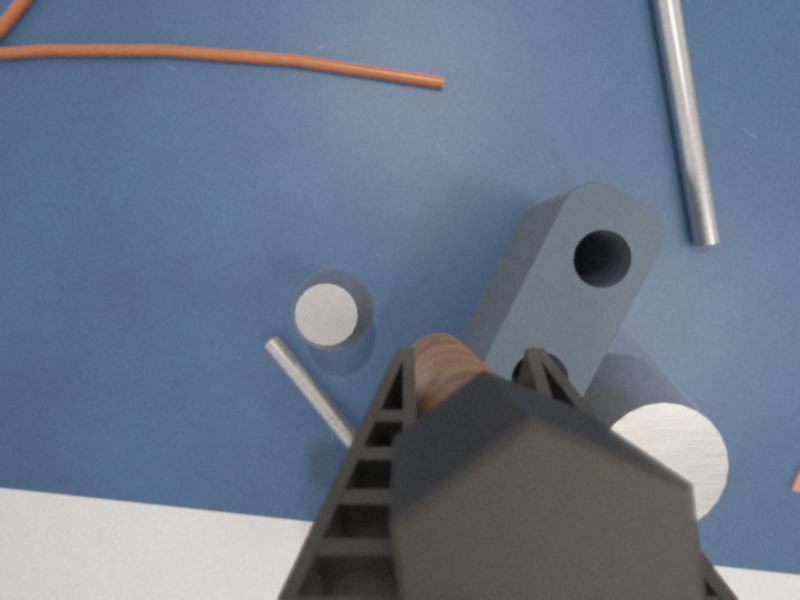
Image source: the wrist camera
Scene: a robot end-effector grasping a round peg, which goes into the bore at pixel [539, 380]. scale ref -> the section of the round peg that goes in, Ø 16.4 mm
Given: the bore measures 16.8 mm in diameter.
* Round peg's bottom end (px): (438, 363)
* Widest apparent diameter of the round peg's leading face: 62 px
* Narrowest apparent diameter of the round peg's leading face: 61 px
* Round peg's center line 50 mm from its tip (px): (461, 408)
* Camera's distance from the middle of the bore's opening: 15.9 cm
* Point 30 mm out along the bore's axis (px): (574, 410)
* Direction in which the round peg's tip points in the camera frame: [0.00, -0.03, 1.00]
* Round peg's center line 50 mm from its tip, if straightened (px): (460, 424)
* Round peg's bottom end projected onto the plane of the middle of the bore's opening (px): (434, 353)
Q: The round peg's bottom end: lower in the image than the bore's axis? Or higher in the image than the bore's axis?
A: Higher
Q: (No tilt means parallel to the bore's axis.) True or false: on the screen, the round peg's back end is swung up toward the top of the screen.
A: True
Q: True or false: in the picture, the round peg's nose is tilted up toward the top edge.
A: False
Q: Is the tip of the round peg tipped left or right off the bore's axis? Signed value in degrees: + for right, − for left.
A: 0
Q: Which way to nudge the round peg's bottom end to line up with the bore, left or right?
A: Right
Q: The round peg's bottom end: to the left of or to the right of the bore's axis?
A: Left
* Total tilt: 3 deg
